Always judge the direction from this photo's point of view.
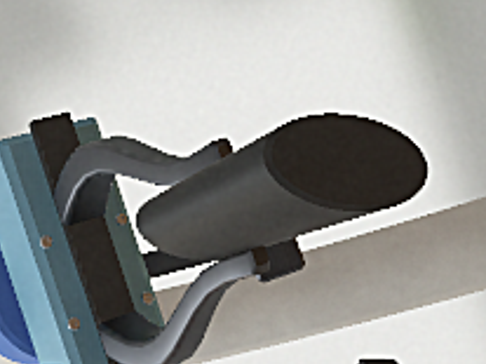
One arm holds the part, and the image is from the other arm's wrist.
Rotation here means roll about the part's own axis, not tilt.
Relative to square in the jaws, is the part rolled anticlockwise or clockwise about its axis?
clockwise
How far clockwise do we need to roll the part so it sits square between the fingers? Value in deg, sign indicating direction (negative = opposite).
-18
